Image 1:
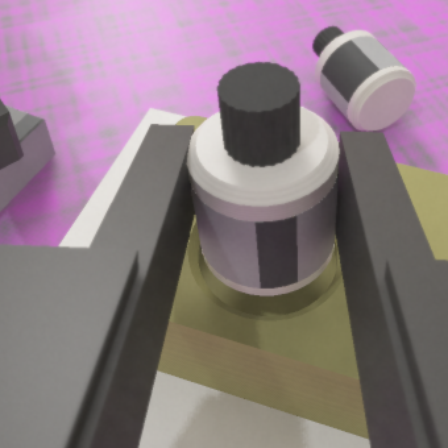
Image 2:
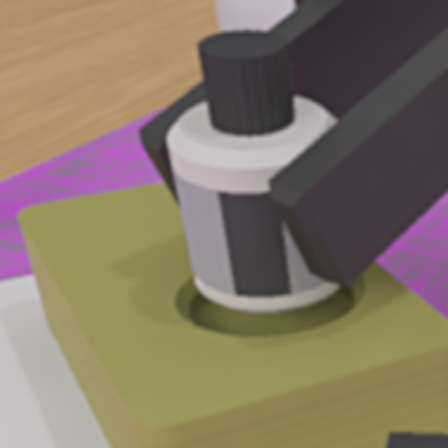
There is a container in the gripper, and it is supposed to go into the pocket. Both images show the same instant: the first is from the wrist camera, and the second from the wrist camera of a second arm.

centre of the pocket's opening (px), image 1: (268, 246)
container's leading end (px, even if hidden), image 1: (268, 244)
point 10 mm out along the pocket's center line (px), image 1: (269, 217)
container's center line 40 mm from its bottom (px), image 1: (258, 89)
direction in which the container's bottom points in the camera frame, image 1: [0.03, 0.76, 0.65]
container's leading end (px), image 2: (274, 278)
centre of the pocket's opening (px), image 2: (271, 291)
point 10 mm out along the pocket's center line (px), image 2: (265, 239)
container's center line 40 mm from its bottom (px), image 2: (243, 49)
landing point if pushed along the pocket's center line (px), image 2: (276, 289)
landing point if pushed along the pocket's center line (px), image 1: (268, 250)
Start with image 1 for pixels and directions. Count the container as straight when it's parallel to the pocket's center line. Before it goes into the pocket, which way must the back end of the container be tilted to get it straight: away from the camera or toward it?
The back end must be tilted 3.6° toward the camera.
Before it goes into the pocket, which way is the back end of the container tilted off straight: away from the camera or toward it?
The back end is tilted 3.6° away from the camera.
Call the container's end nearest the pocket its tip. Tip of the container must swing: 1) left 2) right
1
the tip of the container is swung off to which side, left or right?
right
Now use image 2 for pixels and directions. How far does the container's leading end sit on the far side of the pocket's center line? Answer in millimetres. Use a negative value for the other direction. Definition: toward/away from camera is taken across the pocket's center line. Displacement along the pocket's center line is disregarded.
1
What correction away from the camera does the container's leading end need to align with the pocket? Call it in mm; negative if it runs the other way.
-1
